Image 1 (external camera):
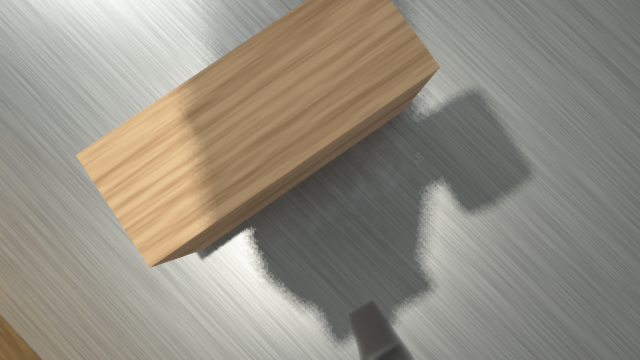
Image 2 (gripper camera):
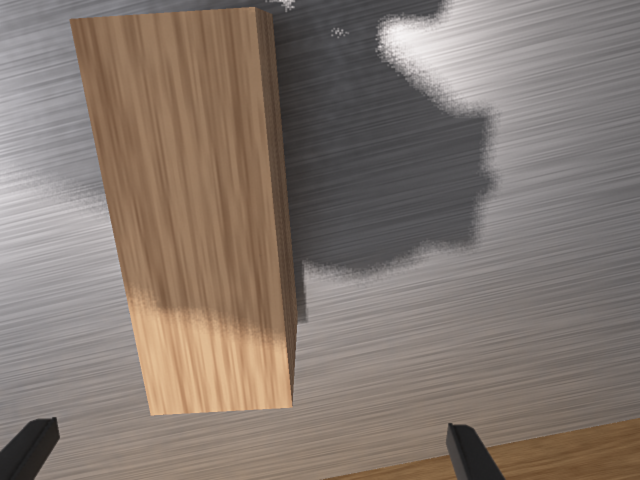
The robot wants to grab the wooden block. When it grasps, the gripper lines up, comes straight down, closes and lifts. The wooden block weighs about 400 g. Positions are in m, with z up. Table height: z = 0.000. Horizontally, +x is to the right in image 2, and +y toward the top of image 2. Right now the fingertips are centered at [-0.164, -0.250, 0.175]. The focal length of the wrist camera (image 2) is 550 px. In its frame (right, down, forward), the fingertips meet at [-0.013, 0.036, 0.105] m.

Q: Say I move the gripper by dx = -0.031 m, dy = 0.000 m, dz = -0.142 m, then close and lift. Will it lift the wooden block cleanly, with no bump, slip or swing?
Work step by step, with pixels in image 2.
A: Open fingertips: [128, 205] and [300, 209]
Their height above the table: 0.034 m
Way in: clear.
The fingers overlap it by 0.043 m from their tips.
Width at the pads: 0.057 m
Once gripped, the pads press on it about 5° from head-on.
Weight: about 400 g
Center of mass: [213, 207], 0.003 m horizontally from the middle of where it's gripped
The pads can hold that.
Answer: Yes.
